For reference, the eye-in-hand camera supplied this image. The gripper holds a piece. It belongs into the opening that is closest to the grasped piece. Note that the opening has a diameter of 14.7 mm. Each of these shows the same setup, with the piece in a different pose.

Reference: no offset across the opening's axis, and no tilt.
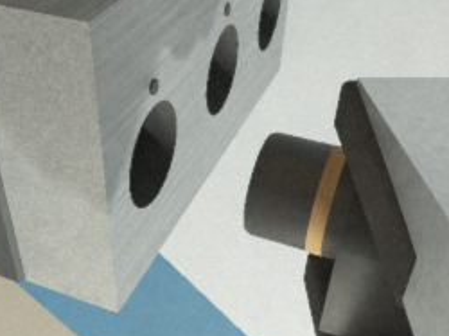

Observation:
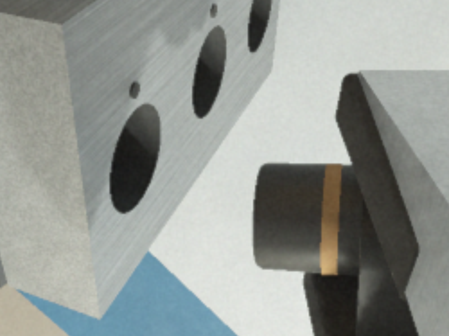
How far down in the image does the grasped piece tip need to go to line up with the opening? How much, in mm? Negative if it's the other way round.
-2.8

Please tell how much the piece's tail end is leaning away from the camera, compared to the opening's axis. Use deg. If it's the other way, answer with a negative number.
2.0

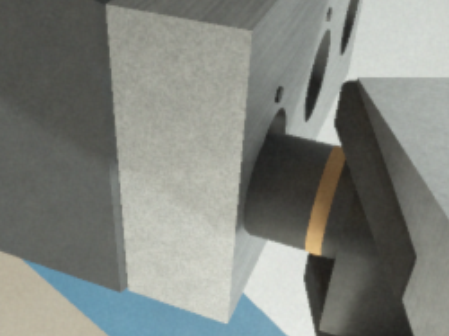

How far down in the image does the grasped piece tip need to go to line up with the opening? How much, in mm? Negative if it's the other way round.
-2.6

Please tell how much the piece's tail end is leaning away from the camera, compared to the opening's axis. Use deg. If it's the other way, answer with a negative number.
0.0

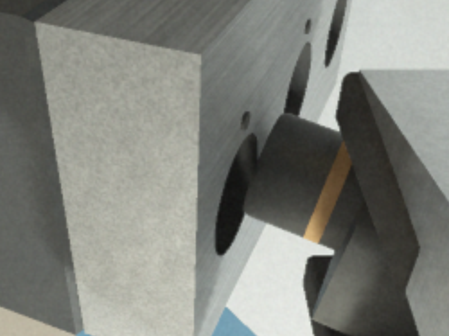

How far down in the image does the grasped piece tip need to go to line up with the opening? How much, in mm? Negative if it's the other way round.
4.4

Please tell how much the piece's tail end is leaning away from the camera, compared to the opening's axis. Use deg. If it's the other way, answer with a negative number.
5.1

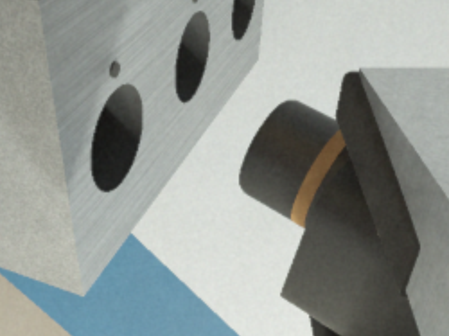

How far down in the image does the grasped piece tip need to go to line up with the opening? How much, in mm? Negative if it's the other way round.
3.8

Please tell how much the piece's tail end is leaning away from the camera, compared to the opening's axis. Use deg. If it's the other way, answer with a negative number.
-6.4

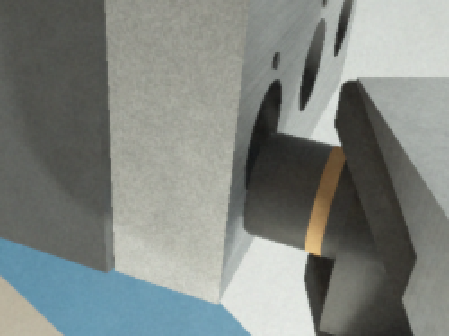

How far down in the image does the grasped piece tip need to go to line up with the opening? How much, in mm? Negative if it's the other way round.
-5.7

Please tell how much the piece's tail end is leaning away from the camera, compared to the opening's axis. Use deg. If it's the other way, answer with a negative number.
0.0
